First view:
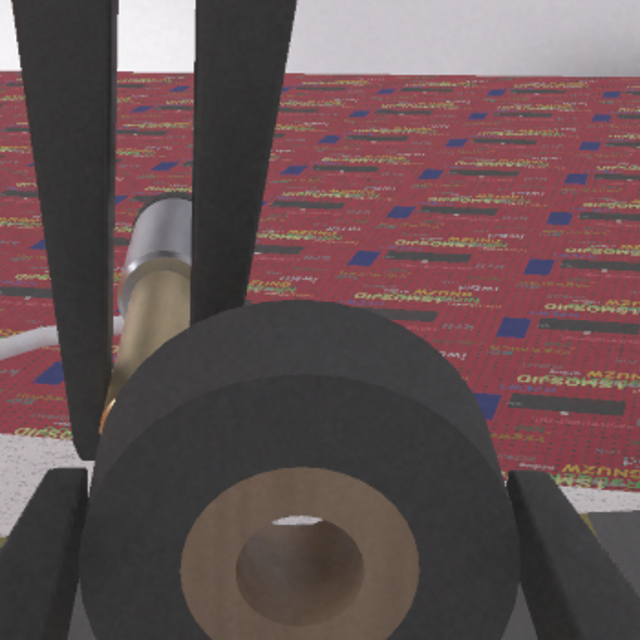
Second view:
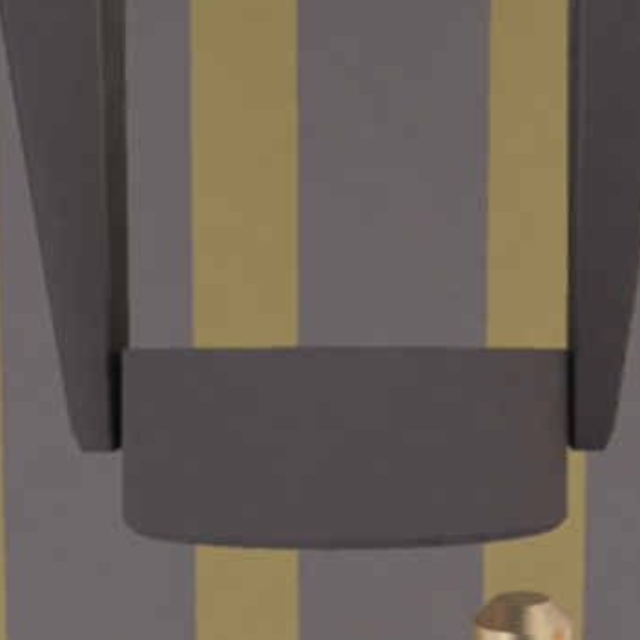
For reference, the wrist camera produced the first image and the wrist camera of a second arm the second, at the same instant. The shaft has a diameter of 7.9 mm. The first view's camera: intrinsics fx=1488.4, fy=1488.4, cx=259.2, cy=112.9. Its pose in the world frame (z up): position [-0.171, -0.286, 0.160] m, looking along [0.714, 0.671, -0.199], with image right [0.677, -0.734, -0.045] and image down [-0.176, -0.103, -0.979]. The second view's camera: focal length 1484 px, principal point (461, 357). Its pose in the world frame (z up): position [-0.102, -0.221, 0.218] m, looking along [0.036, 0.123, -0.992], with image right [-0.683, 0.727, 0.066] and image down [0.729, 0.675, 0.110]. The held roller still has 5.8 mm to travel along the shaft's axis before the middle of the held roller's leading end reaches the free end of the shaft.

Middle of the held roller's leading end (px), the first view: (294, 476)
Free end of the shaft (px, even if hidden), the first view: (141, 438)
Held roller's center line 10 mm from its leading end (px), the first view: (298, 543)
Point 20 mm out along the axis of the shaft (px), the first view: (123, 543)
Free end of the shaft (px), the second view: (522, 598)
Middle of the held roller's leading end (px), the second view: (347, 524)
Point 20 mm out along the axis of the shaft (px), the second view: (523, 346)
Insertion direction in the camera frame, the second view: [0.00, 0.99, 0.11]
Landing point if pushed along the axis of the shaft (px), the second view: (348, 595)
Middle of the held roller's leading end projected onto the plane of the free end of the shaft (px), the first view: (292, 448)
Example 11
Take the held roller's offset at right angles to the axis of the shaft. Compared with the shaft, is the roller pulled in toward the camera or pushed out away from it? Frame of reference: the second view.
Pushed out
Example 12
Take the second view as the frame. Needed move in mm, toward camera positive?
1.1 mm
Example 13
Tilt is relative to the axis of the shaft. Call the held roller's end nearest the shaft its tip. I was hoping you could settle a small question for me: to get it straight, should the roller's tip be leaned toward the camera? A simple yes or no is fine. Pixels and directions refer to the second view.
No
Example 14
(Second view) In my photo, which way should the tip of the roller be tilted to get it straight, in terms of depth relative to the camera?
Away from the camera
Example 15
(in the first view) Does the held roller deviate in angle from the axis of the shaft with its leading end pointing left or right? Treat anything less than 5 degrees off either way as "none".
none
